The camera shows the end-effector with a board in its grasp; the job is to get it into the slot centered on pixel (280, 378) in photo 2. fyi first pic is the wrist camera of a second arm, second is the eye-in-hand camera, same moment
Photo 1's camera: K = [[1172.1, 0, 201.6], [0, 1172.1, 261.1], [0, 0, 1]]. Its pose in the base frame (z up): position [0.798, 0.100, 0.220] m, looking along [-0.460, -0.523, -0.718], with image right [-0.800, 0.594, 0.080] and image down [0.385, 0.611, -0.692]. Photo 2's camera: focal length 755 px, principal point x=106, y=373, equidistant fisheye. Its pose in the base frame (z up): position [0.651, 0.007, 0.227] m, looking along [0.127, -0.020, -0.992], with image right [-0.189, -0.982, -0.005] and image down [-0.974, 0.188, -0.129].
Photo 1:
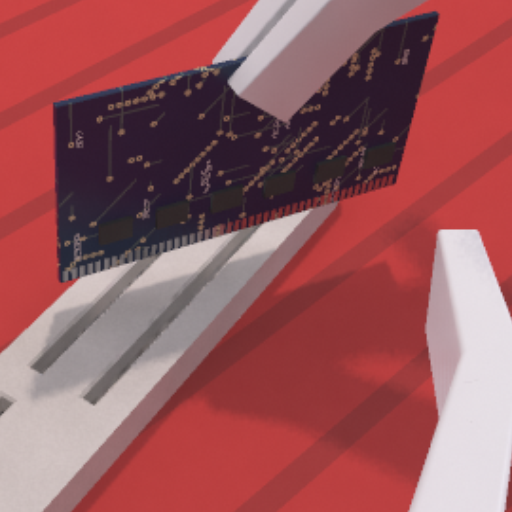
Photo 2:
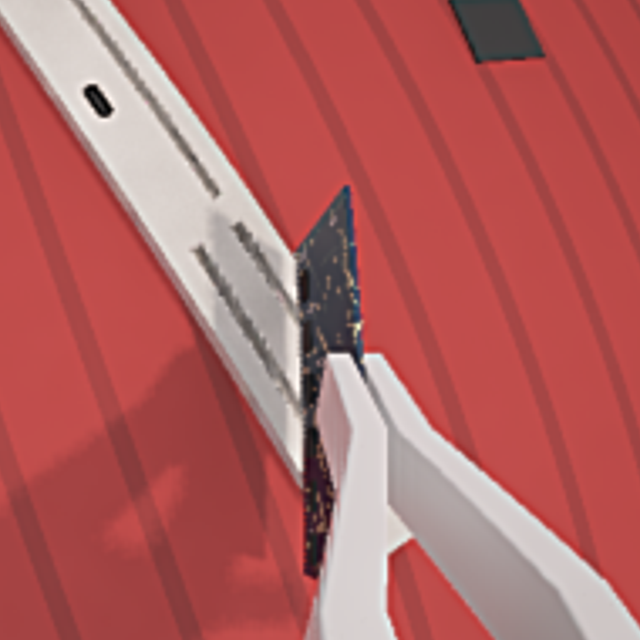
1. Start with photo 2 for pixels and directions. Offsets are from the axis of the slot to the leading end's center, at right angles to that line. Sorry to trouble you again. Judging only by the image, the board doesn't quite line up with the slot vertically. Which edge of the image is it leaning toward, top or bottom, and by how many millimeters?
Bottom, 10 mm
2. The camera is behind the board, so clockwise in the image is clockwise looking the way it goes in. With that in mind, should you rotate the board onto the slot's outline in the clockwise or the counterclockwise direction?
Rotate it in the counterclockwise direction.
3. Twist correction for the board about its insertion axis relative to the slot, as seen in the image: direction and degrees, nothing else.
counterclockwise 31°
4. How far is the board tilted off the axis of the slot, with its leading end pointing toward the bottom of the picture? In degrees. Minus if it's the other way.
+1
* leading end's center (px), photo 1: x=235, y=229
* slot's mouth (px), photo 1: x=203, y=276
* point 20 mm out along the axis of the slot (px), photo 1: x=210, y=217
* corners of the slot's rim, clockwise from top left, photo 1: x=291, y=174, x=302, y=179, x=96, y=401, x=83, y=394
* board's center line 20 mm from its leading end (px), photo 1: x=243, y=168
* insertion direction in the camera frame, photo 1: [-0.08, 0.69, 0.72]
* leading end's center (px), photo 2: x=303, y=410
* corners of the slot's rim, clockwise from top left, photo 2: x=192, y=250, x=201, y=244, x=365, y=508, x=355, y=514
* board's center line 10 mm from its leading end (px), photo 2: x=312, y=406
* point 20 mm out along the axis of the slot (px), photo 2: x=297, y=369
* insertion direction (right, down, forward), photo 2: [0.00, 0.13, 0.99]
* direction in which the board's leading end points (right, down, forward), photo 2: [0.01, 0.14, 0.99]
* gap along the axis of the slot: 9 mm
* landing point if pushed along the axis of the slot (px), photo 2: x=295, y=412
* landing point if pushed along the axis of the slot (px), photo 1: x=232, y=254
